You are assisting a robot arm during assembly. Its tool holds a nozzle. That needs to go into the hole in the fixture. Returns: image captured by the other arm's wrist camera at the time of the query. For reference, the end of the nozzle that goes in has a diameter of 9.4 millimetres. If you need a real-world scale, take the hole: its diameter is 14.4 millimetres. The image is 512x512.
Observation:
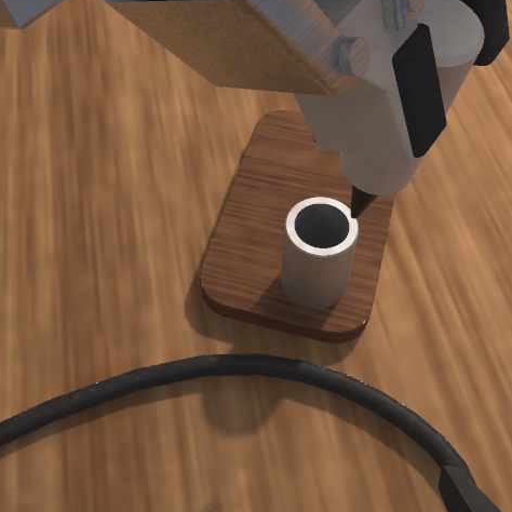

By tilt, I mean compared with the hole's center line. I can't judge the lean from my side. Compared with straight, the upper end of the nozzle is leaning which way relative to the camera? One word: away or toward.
toward
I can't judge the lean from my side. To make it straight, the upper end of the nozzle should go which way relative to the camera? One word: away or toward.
away
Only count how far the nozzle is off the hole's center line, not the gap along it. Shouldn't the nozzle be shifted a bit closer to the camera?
No
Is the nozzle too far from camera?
No
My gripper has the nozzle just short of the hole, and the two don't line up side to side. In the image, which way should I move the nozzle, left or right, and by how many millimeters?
Left, 7.4 mm
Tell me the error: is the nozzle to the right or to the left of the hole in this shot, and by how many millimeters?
To the right, 7.4 millimeters
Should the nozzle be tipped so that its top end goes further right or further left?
left
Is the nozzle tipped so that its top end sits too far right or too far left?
right
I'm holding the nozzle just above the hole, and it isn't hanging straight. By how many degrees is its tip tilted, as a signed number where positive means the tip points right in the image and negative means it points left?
-6°
